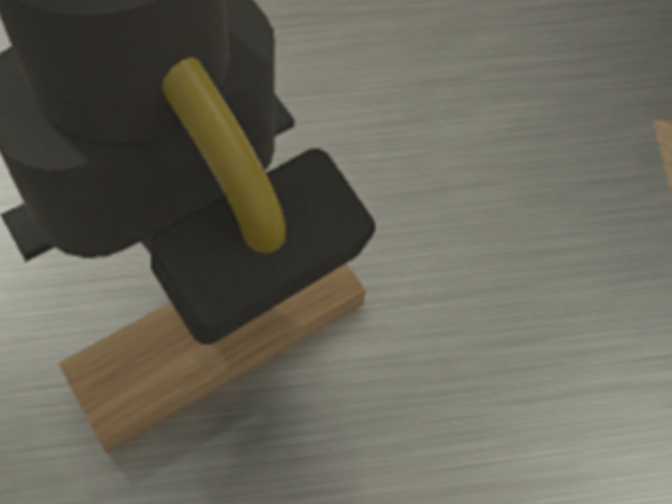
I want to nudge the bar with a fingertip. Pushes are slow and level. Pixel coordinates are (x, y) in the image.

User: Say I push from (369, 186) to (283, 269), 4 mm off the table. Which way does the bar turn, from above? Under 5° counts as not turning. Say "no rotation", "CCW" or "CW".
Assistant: no rotation
